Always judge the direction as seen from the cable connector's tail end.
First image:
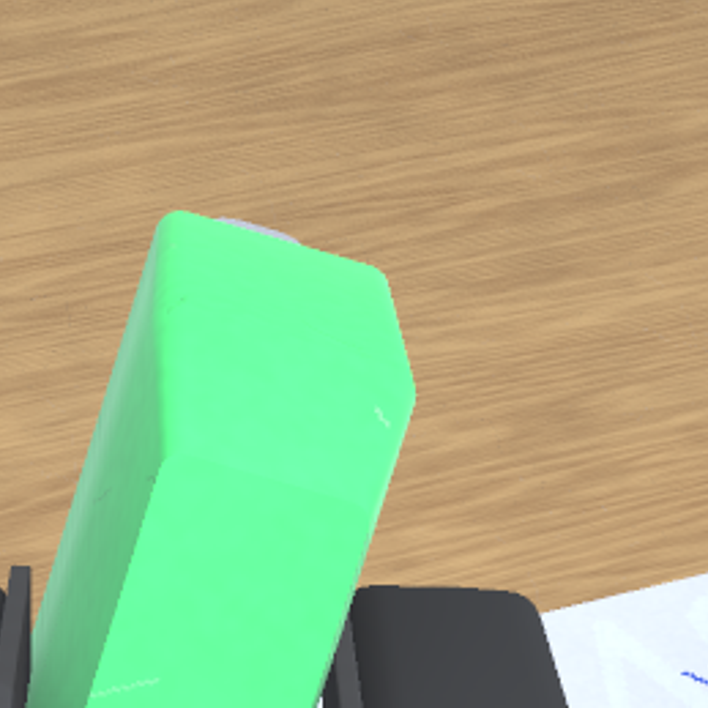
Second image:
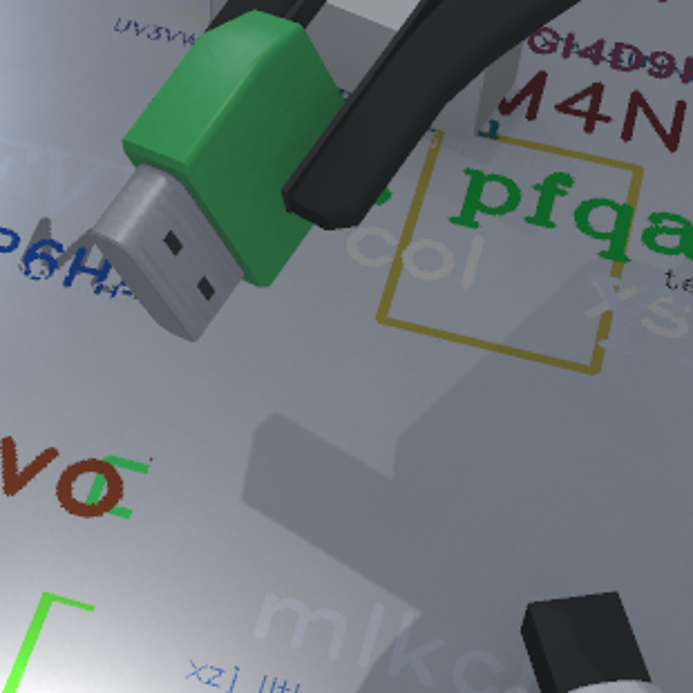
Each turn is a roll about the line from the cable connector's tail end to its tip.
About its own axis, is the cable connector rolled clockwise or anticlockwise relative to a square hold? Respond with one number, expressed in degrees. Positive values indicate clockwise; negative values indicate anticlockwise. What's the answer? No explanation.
16
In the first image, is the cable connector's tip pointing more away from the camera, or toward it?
away
